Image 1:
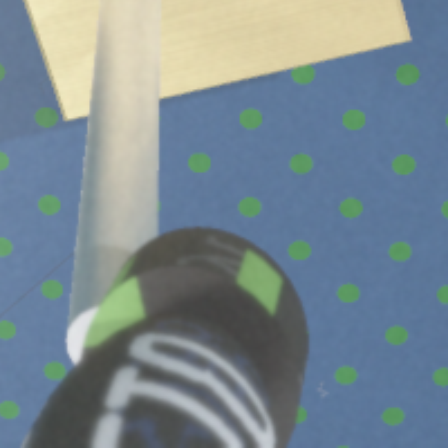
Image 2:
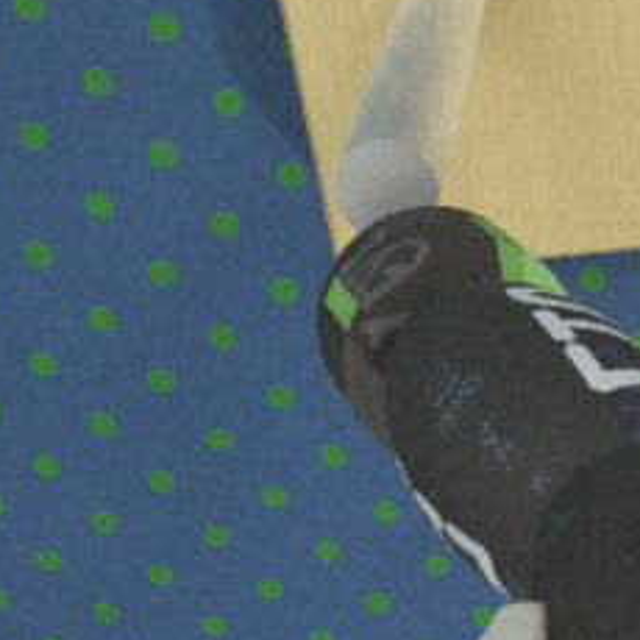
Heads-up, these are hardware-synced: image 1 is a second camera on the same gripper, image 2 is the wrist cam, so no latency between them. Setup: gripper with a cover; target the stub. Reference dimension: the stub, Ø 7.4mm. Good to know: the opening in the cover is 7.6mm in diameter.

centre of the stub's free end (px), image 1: (111, 343)
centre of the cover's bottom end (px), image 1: (206, 331)
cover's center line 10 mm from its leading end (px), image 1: (185, 388)
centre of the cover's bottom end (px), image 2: (429, 318)
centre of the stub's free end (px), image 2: (386, 191)
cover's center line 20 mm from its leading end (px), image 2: (513, 411)
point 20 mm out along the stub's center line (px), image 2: (349, 311)
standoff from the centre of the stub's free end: 3.0 mm
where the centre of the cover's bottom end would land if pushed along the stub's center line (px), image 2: (433, 301)
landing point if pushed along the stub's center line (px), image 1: (205, 303)
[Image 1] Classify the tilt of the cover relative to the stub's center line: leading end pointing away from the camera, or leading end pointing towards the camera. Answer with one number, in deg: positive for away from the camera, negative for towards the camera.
+19.3
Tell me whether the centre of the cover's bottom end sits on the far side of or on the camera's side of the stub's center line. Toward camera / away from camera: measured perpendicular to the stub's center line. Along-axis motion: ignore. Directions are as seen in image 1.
camera's side
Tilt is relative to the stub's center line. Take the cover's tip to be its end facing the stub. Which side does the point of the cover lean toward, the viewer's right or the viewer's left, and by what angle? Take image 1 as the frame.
The viewer's right, 10.2°
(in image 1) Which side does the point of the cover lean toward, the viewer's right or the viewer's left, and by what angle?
The viewer's right, 10.2°
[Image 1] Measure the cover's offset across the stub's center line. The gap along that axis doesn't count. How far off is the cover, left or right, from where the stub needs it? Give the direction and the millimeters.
7.6 mm right
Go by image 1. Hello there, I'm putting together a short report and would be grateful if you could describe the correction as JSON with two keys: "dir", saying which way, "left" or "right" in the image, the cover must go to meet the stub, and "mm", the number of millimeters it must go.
{"dir": "left", "mm": 7.6}
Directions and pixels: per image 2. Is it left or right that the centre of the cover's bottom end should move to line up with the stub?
left
